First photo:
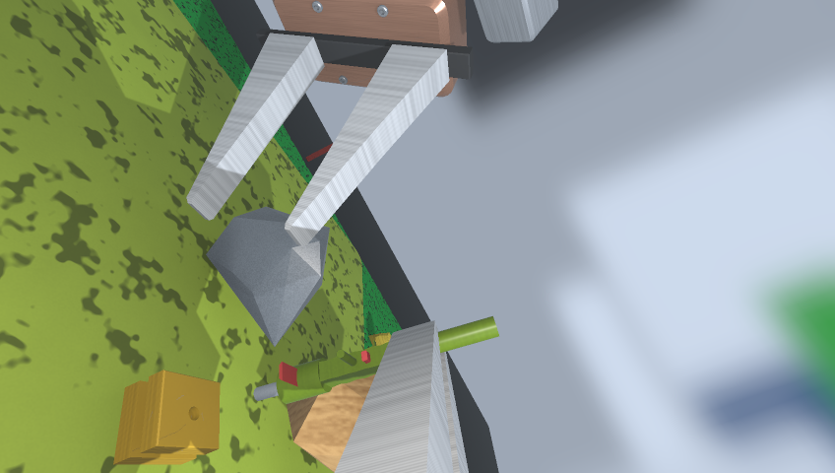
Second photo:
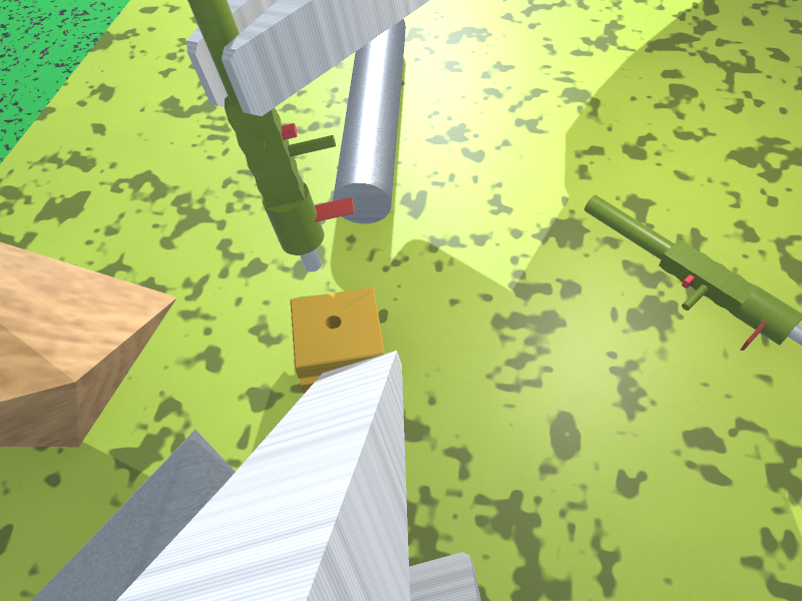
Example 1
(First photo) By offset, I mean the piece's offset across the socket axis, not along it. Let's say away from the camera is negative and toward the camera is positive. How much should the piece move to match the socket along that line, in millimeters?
+1 mm
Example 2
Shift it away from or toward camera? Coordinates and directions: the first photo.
Toward
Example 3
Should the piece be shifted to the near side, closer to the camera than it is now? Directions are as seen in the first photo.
Yes
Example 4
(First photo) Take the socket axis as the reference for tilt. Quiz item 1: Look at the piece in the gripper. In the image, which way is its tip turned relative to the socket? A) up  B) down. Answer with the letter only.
A
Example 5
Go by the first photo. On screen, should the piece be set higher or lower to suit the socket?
higher
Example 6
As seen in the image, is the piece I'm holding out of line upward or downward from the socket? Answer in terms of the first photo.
downward
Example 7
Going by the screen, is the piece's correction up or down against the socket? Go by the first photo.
The correction is up on the screen.
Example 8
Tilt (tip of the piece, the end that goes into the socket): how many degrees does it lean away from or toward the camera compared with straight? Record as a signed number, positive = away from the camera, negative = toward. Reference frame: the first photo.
-4.1°
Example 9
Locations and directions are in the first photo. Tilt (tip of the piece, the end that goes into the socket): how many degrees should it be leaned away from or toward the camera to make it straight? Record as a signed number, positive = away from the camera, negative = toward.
4.1°
